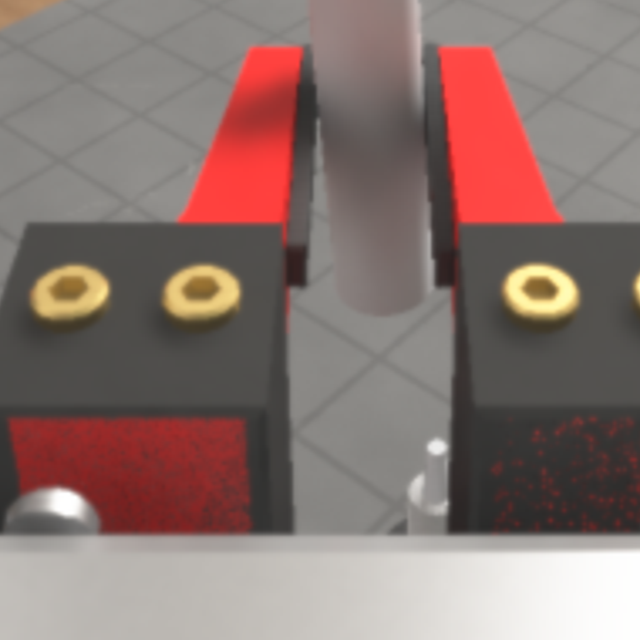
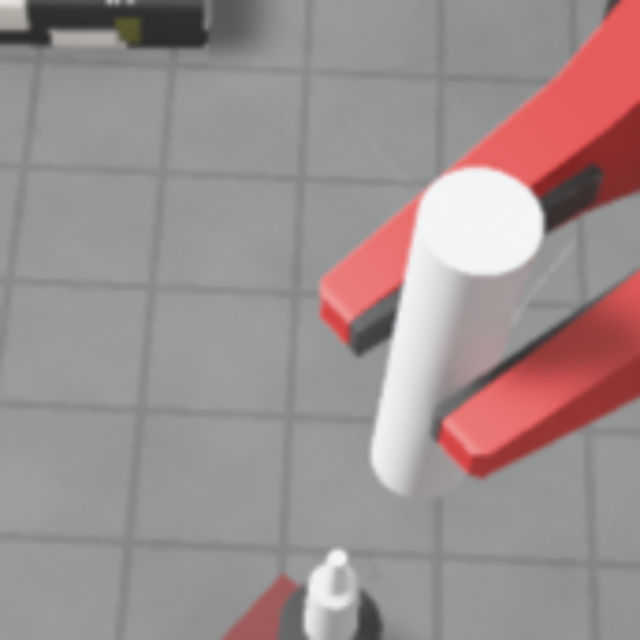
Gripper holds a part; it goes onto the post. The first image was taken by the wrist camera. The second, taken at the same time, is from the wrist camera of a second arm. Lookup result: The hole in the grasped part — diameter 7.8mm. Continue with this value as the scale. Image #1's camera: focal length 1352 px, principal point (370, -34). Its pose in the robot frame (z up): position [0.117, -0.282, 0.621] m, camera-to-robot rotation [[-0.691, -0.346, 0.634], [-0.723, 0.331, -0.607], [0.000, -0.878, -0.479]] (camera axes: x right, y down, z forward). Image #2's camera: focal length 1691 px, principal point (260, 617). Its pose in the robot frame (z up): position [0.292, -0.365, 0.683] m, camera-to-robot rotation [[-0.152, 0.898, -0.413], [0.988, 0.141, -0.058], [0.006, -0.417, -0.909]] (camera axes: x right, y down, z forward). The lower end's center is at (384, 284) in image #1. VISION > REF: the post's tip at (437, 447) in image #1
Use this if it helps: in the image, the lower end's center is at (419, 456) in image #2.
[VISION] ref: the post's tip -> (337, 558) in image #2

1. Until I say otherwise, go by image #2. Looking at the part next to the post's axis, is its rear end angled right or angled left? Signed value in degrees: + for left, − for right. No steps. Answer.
-2
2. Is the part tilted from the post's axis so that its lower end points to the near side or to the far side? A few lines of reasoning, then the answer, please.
If it were straight, the part would be seen about 31° from end-on
It's seen about 27° from end-on
Its rear end leans 31 - 27 = 4° to the near side, so its lower end points to the far side
Answer: Far side
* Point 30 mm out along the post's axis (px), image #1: (443, 255)
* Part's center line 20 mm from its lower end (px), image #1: (372, 130)
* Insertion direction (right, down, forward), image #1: [0.00, 0.88, 0.48]
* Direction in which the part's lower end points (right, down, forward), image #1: [0.06, 0.89, 0.46]
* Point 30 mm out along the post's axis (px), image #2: (350, 436)
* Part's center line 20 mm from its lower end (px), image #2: (442, 366)
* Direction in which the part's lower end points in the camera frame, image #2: [-0.03, 0.36, 0.93]
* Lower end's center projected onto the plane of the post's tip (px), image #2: (398, 575)
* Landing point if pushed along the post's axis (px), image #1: (383, 477)
